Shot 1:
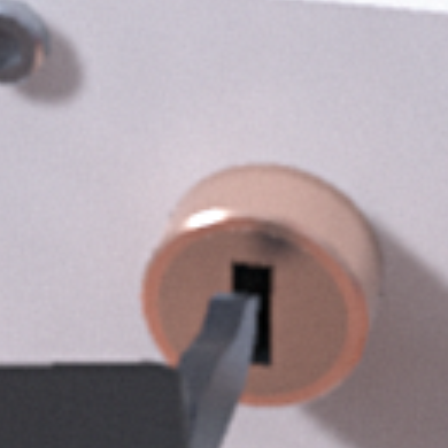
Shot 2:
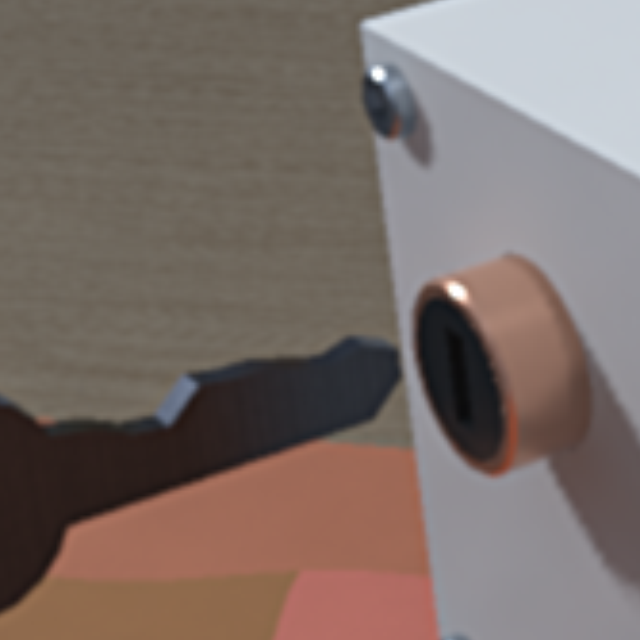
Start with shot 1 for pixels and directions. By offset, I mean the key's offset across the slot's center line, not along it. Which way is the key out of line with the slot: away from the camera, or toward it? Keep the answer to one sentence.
It is out of line toward the camera.
